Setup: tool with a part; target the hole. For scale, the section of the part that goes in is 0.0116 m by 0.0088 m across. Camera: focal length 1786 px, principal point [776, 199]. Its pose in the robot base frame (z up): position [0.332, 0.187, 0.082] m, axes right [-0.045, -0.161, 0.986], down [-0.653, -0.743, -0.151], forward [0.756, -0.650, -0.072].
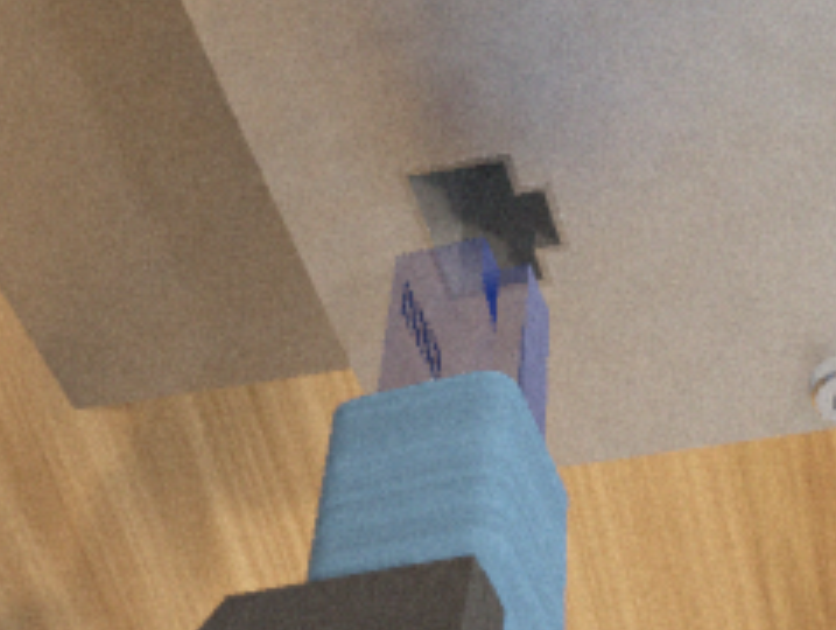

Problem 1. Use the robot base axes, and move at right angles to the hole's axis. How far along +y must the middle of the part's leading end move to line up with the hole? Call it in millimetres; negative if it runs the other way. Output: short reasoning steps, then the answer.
Move right ≈ 0.1 mm, along [0.00, -0.35, 0.94]
Move to the far side ≈ -0.2 mm, along [0.00, -0.94, -0.35]
y: 0.1 × -0.35 + -0.2 × -0.94 = 0.2 mm
So: 0.2
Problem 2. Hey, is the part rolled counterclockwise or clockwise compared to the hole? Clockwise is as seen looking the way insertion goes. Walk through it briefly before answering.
Across its tip, its midline runs from [409, 315] to [525, 289]
Matched to the hole, that would run from [408, 312] to [526, 291]
So it's rolled about 3° counterclockwise
So: Counterclockwise
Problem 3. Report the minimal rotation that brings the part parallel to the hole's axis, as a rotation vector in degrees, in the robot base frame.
[0, -2, 2]
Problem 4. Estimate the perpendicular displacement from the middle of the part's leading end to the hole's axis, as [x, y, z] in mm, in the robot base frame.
[0.0, 0.1, 0.2]
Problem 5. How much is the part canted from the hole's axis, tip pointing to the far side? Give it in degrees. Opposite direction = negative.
2
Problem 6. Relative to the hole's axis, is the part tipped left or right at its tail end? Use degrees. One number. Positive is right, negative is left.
1
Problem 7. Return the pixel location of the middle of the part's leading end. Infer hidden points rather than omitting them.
[467, 302]
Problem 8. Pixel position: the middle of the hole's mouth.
[477, 229]
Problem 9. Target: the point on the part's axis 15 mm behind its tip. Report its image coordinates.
[453, 453]
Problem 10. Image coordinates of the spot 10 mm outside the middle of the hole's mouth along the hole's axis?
[466, 321]
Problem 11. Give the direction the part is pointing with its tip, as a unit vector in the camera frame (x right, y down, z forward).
[-0.07, -0.62, 0.78]
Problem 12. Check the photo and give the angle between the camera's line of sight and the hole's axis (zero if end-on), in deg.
42
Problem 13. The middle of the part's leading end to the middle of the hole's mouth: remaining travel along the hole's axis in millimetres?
7.8 mm
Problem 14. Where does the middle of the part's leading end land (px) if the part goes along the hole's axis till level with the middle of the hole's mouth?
[476, 230]
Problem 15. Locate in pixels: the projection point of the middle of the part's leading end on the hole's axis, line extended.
[468, 300]
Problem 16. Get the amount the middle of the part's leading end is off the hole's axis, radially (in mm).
0.2
